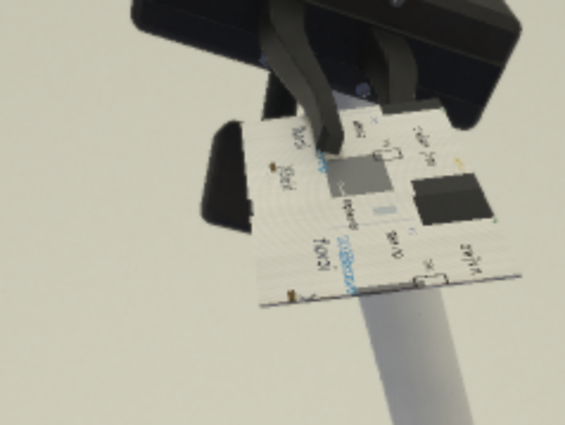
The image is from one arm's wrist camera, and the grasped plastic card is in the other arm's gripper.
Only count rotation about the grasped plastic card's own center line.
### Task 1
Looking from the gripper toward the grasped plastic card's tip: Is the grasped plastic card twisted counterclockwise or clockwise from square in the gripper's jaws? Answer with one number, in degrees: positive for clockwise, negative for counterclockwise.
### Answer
+22
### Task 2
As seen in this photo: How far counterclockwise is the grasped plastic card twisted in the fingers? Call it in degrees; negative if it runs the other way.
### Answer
+22
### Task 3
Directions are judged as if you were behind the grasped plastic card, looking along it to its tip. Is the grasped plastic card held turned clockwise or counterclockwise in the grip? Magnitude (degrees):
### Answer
22° clockwise
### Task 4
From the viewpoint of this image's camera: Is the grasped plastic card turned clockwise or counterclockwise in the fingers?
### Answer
Counterclockwise
